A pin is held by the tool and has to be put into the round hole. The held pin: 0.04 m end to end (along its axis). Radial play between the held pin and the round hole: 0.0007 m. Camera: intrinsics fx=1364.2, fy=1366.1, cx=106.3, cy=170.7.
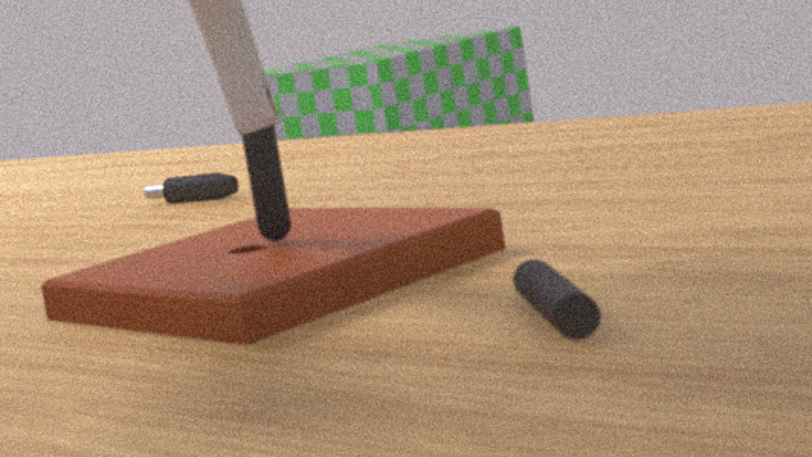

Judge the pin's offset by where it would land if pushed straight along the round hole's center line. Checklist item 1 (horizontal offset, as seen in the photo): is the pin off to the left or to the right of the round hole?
Right
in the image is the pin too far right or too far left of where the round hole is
too far right
